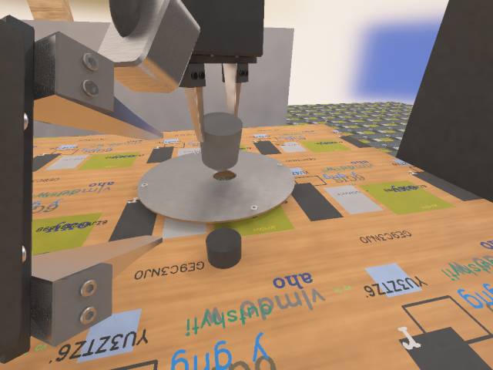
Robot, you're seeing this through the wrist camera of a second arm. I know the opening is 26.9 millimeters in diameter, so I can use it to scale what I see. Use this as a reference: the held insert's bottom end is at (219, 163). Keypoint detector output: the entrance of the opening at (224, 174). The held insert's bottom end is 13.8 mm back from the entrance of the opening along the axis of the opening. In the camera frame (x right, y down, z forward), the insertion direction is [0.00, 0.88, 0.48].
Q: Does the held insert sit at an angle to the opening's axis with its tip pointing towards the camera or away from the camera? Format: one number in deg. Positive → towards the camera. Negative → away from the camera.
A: -18
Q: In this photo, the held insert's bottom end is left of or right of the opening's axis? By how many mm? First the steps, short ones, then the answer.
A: Tip at (219, 163), opening at (224, 174)
Gap along the axis ≈ 13.8 mm
Pushed straight in, it lands at (220, 174)
Its miss has a component of 4.0 px left
Scale that way ≈ 0.85 px/mm
Offset = 4.0 / 0.85 = 4.7 mm
=> left, 4.7 mm
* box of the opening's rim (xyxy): [213, 170, 235, 180]
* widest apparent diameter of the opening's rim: 23 px
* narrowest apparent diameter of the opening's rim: 10 px
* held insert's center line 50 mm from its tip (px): (220, 125)
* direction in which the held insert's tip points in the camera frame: [-0.10, 0.70, 0.71]
